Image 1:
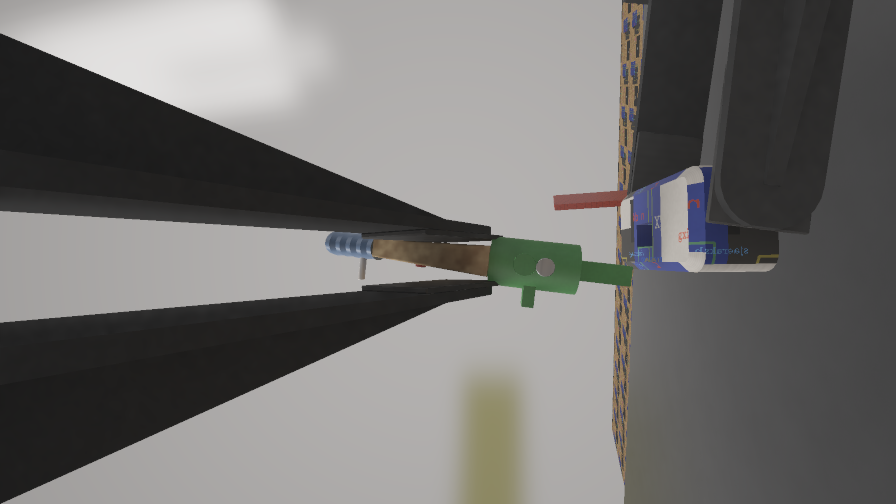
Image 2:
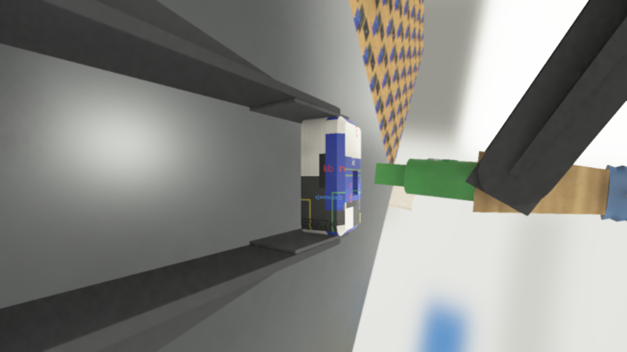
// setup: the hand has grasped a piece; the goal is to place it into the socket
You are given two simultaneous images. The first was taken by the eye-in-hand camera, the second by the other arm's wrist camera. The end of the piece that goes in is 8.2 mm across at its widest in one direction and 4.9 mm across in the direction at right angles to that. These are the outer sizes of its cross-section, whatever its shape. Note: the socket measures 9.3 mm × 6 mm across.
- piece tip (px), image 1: (627, 275)
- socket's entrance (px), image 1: (644, 235)
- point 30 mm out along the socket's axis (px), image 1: (526, 237)
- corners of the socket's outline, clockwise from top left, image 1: (636, 225), (651, 221), (652, 246), (637, 247)
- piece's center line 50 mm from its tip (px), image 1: (431, 253)
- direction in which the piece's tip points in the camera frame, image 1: [0.98, 0.11, -0.15]
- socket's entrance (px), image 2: (355, 182)
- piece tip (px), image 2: (377, 173)
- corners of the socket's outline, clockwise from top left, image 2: (352, 170), (357, 170), (357, 194), (352, 195)
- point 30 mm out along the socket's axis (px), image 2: (443, 183)
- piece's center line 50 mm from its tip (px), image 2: (537, 186)
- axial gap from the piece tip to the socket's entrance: 5.8 mm
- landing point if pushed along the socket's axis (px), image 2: (363, 173)
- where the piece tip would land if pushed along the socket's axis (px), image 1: (651, 275)
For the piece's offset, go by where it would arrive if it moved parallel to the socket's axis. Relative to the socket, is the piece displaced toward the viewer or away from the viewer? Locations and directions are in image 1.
Toward the viewer
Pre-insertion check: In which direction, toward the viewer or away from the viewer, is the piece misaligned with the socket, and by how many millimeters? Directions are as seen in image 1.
Toward the viewer, 3.6 mm
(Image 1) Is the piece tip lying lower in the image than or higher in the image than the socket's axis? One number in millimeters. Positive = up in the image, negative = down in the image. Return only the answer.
-10.2
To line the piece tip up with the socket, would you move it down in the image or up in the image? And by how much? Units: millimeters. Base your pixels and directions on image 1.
up, 10.2 mm
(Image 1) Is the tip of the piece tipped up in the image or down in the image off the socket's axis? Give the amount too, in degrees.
down, 7.2°
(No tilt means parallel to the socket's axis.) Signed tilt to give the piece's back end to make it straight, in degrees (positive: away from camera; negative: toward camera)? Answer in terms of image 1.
-4.9°
